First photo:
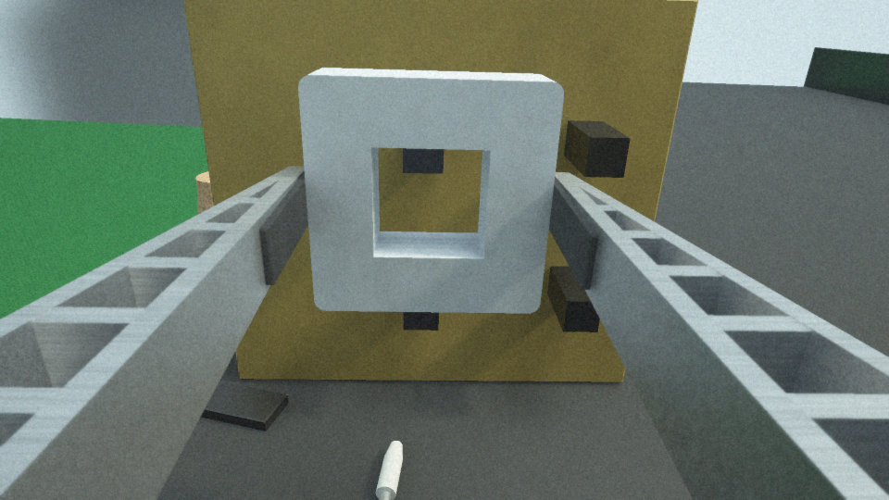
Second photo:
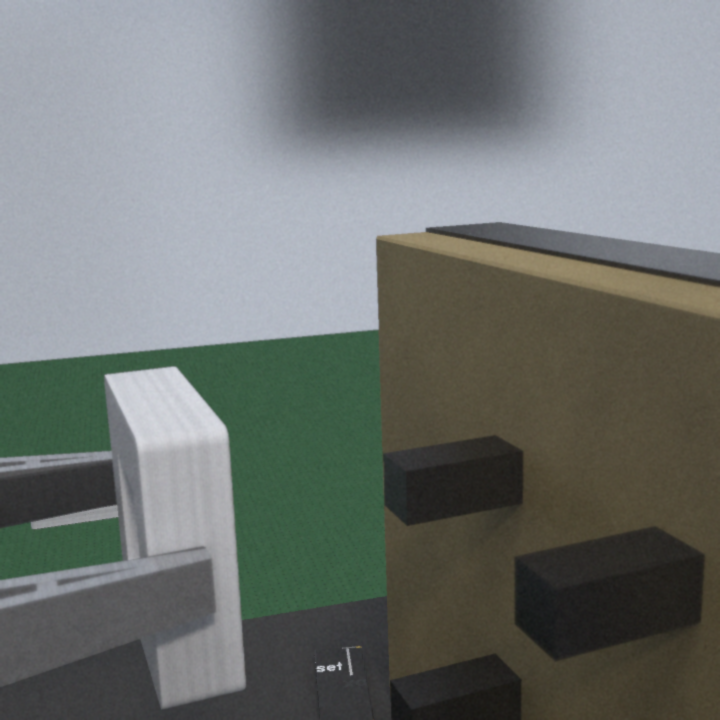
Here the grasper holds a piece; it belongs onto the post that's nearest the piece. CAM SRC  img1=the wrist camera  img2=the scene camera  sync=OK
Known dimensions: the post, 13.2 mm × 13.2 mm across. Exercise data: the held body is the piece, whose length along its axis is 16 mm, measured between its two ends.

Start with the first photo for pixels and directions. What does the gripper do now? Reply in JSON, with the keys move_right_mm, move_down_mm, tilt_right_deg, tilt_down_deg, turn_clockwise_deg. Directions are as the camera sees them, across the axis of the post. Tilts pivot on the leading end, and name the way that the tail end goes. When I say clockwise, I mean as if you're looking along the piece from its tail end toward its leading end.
{"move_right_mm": -2.1, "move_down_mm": 2.7, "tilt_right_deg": 0, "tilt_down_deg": 0, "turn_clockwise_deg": 0}

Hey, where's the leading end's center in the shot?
(429, 184)

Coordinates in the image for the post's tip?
(423, 153)

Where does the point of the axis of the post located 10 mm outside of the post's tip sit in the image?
(423, 161)

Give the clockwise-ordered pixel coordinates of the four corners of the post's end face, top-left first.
(402, 132), (444, 133), (443, 173), (403, 172)

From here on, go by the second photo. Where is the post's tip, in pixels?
(394, 489)

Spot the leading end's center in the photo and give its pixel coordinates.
(207, 514)

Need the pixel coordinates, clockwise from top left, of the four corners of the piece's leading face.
(174, 364), (228, 428), (246, 694), (192, 576)

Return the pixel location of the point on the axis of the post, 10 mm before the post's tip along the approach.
(354, 496)

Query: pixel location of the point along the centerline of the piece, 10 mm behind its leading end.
(160, 522)

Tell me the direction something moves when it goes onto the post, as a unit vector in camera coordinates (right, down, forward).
[0.93, -0.12, 0.34]

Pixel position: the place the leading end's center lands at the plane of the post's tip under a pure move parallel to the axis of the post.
(397, 480)

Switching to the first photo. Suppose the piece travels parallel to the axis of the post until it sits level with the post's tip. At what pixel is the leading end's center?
(429, 145)
